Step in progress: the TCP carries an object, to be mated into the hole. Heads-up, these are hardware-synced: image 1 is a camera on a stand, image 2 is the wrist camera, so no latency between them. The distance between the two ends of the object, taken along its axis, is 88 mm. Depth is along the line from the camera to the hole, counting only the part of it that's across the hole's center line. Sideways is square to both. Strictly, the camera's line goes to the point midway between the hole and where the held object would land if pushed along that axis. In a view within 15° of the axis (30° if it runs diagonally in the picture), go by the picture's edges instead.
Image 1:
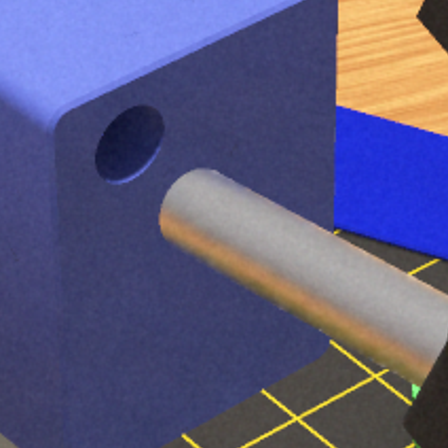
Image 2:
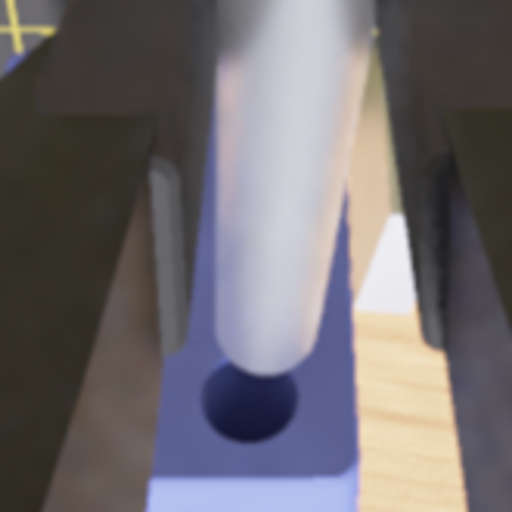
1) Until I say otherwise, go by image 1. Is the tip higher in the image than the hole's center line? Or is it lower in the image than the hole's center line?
Lower

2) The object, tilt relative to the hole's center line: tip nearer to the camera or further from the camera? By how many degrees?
11° further

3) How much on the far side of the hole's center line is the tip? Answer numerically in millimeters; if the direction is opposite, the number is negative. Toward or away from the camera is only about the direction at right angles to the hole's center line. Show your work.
Image 1: tip at (195, 210), hole at (130, 144)
Image 2: tip at (266, 322), hole at (249, 396)
Let g be the gap along the axis, d the offset away from image 1's camera, and s the offset downward in image 1
s ≈ 2.0 mm
In image 1 it looks 12.2 mm out along the axis: 0.77 g + 0.64 d = 12.2
In image 2 it looks 2.5 mm across the axis (right is positive): -0.58 d + 0.82 s = 2.5
Solving: g = 17.1 mm, d = -1.5 mm
Answer: -1.5

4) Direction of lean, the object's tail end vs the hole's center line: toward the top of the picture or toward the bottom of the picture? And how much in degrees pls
5° up
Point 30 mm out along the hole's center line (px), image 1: (273, 248)
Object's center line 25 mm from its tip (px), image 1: (308, 272)
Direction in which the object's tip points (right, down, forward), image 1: [-0.68, -0.36, 0.64]
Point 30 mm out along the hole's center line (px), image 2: (240, 260)
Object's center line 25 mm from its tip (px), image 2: (274, 237)
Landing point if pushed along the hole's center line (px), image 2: (269, 395)
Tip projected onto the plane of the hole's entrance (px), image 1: (116, 151)
